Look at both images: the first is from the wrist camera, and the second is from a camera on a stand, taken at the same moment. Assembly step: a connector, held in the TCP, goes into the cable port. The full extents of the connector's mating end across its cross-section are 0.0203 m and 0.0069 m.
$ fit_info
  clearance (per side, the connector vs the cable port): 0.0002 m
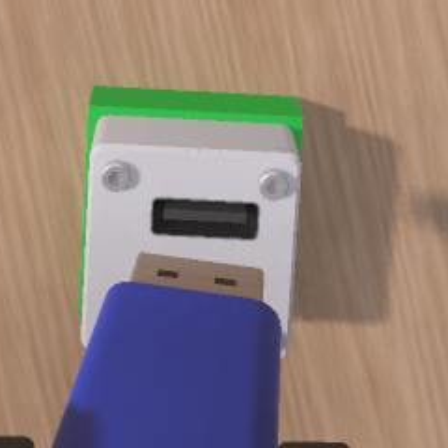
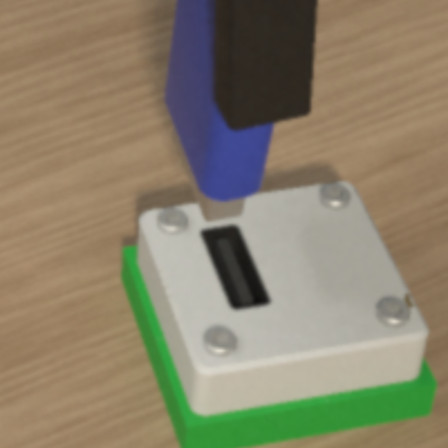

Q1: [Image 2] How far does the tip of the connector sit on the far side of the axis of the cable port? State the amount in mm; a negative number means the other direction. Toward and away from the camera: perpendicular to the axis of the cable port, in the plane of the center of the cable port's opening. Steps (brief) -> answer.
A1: Image 2: tip at [206, 173], cable port at [234, 266]
Image 1: tip at [199, 279], cable port at [204, 218]
Let g be the gap along the axis, d the offset away from image 2's camera, and s the offset to the right in image 2
s ≈ -6.6 mm
In image 2 it looks 15.2 mm out along the axis: 0.7 g + 0.71 d + 0.01 s = 15.2
In image 1 it looks -1.3 mm across the axis (right is positive): 0.89 d - 0.45 s = -1.3
Solving: g = 26.7 mm, d = -4.8 mm
So: -4.8
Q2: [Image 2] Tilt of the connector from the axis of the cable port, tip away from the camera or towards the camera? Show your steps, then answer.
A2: Tip at [206, 173]
10 mm back along its center line: [212, 135]
If it were straight, that would be at [210, 128]
The difference has a component of 6.0 px towards the camera
At about 3.94 px/mm, that's 6.0 / 3.94 = 1.5 mm
Its rear end leans asin(1.5 / 10) = 9° that way, so its tip points away from the camera
So: away
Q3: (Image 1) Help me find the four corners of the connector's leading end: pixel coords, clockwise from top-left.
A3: [137, 250], [264, 267], [263, 309], [137, 291]
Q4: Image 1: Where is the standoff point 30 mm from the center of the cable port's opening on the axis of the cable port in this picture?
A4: [211, 345]
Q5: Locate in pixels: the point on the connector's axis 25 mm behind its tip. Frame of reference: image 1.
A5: [172, 422]
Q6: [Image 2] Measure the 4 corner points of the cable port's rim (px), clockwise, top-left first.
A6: [199, 230], [237, 224], [271, 304], [232, 310]
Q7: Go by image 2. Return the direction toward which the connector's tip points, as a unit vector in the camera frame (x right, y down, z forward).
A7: [-0.04, 0.63, 0.78]
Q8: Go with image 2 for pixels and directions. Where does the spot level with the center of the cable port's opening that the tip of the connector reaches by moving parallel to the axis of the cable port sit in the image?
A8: [196, 281]
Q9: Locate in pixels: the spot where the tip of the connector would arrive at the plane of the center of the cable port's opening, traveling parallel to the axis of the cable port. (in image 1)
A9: [196, 179]
